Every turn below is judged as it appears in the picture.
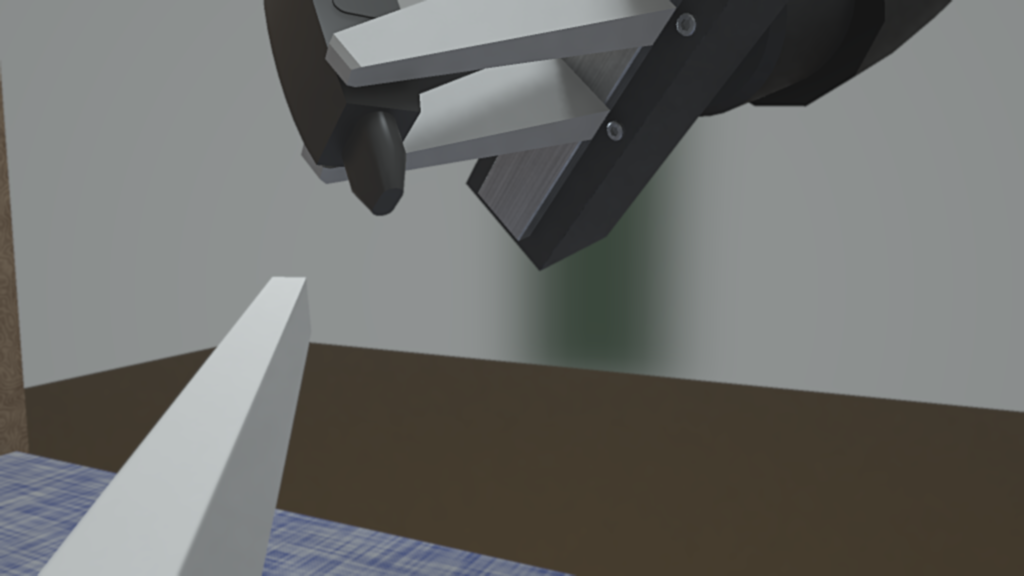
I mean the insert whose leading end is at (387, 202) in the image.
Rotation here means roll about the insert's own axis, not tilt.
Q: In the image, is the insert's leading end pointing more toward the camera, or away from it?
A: Toward
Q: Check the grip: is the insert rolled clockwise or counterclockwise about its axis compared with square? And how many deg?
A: 6 deg clockwise
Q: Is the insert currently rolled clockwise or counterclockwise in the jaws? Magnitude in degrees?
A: 6 deg clockwise
